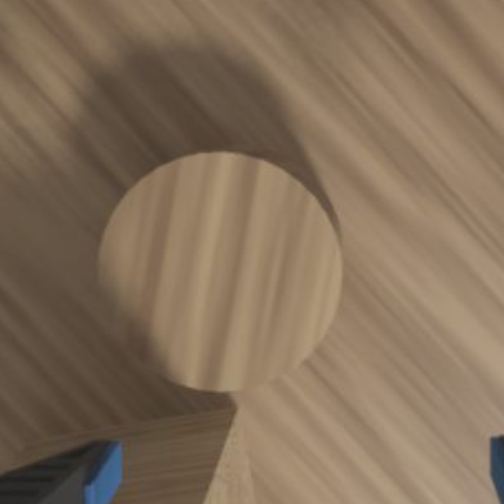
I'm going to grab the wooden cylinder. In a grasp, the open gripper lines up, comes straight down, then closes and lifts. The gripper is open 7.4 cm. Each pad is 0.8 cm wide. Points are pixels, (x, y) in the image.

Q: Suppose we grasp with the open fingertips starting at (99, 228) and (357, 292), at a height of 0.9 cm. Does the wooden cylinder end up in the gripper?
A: Yes.
